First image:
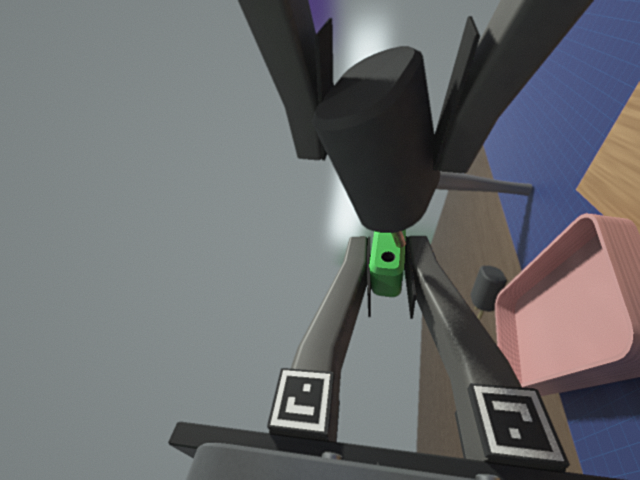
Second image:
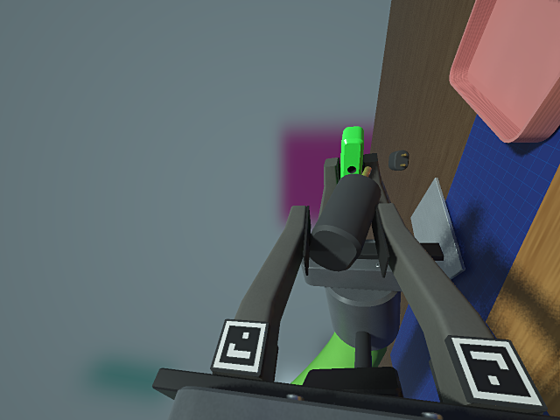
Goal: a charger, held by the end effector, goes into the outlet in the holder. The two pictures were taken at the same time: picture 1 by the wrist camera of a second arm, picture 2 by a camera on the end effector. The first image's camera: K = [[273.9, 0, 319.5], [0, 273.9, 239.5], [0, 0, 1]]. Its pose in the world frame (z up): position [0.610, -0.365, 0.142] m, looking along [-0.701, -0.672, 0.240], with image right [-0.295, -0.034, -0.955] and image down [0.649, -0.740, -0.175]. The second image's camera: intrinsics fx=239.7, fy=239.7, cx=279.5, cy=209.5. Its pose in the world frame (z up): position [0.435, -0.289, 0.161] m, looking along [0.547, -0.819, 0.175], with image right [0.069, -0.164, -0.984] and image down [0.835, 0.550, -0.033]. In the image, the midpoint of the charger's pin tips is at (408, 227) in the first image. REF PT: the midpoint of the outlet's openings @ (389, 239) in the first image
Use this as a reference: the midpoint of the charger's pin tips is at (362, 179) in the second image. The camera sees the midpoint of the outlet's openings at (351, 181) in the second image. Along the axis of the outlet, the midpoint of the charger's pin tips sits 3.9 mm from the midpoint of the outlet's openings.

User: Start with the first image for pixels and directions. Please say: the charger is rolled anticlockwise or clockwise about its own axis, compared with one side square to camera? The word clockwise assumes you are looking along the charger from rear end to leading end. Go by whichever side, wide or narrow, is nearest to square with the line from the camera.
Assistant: Clockwise
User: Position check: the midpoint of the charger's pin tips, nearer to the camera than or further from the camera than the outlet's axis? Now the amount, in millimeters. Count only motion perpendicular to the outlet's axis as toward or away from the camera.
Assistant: Further, 4.5 mm
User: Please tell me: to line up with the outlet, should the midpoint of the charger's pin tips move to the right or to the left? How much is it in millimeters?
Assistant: Left, 7.6 mm
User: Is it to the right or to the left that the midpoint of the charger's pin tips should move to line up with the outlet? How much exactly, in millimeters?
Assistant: Left, 7.6 mm
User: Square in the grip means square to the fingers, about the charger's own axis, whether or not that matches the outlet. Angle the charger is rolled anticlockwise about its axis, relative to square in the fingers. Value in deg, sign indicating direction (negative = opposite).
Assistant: -17
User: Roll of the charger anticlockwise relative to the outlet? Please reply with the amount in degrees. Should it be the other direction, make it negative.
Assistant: -18
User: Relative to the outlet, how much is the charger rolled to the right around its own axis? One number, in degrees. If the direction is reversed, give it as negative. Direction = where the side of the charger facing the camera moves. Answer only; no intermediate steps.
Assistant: -18
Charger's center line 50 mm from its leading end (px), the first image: (378, 126)
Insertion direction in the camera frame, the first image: [0.17, 0.65, 0.74]
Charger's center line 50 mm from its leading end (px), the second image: (339, 232)
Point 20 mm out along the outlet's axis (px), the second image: (350, 198)
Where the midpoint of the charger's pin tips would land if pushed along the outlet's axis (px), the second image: (362, 175)
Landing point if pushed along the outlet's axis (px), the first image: (407, 233)
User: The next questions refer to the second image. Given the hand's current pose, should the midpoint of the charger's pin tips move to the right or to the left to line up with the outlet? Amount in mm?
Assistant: Left, 7.7 mm
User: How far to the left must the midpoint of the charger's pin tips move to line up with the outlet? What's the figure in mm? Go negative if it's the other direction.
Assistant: +7.7
